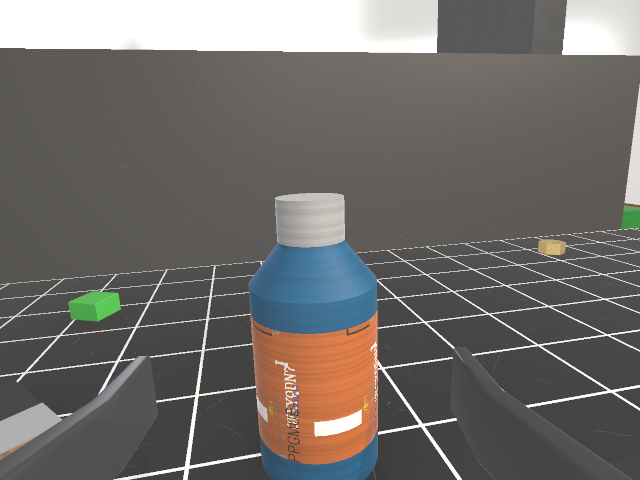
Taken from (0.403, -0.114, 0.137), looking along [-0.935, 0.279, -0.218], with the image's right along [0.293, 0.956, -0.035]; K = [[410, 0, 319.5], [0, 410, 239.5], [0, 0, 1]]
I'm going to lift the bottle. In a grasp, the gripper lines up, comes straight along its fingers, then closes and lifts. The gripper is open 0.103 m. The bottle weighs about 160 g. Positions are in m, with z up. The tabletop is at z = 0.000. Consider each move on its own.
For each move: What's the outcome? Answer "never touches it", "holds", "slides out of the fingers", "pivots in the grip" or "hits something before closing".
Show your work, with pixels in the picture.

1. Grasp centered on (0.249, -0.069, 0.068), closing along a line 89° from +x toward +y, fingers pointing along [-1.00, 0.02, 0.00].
Open fingertips: (190, 334) and (428, 300)
Their height above the table: 0.068 m
Way in: clear.
The fingers overlap it by 0.022 m from their tips.
Width at the pads: 0.052 m
Once gripped, the pads press on it about 15° from head-on.
Weight: about 160 g
Center of mass: (315, 351)
The pads can hold that.
Answer: holds

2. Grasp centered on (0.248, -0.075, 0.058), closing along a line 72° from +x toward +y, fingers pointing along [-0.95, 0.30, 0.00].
Open fingertips: (184, 343) and (428, 336)
Their height above the table: 0.058 m
Way in: clear.
The fingers overlap it by 0.021 m from their tips.
Width at the pads: 0.051 m
Once gripped, the pads press on it about 15° from head-on.
Weight: about 160 g
Center of mass: (315, 351)
The pads can hold that.
Answer: holds

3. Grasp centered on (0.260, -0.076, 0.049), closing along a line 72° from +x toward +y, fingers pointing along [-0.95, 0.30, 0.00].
Open fingertips: (183, 376) and (441, 369)
Their height above the table: 0.049 m
Way in: clear.
The fingers overlap it by 0.010 m from their tips.
They meet a corner or a slope.
That's too steep for friction to hold.
Answer: slides out of the fingers

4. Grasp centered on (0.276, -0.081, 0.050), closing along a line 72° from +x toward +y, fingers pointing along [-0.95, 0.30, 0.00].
Open fingertips: (170, 399) and (455, 392)
Their height above the table: 0.050 m
Way in: clear.
Between the pads: nothing. They close 0.007 m short of it.
Answer: never touches it
